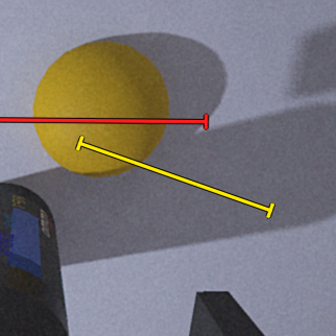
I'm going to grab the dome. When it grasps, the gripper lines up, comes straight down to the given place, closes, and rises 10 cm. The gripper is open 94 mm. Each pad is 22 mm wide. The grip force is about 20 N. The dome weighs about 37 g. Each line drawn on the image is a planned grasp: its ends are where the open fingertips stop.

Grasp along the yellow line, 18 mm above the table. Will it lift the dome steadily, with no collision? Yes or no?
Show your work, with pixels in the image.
Open fingertips: (79, 143) and (270, 210)
Way in: a finger hits the dome at (92, 126).
Answer: No
